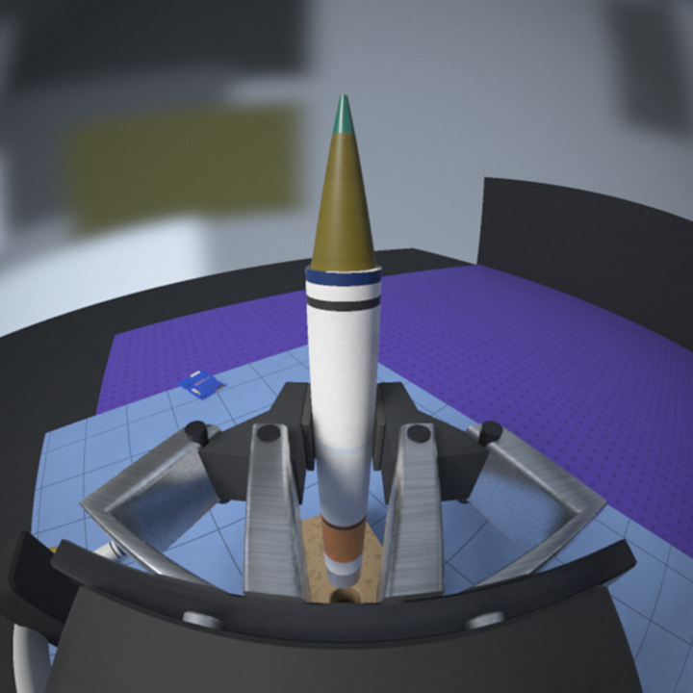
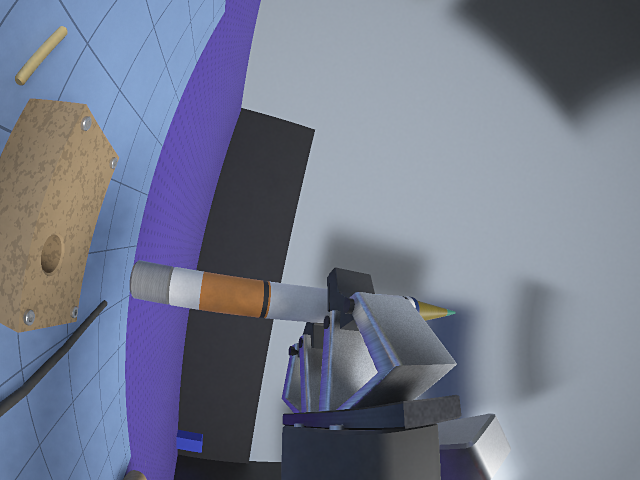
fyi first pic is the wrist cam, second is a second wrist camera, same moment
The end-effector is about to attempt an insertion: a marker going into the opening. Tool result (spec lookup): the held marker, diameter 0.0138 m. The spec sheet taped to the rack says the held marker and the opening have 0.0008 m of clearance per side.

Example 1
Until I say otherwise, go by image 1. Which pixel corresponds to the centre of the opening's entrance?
[346, 598]
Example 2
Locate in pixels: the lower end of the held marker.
[343, 574]
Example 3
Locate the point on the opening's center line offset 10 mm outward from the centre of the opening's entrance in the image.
[346, 593]
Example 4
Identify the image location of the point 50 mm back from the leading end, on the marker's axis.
[343, 506]
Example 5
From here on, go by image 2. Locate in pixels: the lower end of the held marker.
[134, 278]
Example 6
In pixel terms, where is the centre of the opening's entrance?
[53, 254]
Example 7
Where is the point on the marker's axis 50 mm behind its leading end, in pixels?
[267, 299]
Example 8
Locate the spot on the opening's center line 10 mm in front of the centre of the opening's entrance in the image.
[71, 260]
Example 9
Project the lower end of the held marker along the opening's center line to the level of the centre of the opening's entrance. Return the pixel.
[52, 252]
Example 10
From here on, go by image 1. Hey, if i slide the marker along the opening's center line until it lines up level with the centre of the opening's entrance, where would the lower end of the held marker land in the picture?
[343, 598]
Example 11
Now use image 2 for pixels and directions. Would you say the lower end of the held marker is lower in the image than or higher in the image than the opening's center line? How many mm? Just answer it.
0 mm
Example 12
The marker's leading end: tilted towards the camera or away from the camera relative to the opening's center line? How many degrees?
Towards, 2°
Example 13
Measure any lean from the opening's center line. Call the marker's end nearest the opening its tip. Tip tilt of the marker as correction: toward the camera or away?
As correction, the tip should be tilted 2° away from the camera.
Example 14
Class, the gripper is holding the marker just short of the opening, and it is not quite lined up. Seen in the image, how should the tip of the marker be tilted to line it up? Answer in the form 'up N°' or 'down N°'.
up 4°
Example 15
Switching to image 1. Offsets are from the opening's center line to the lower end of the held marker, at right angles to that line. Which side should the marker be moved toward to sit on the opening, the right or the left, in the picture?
right
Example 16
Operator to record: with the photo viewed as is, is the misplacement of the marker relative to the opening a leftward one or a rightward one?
Leftward
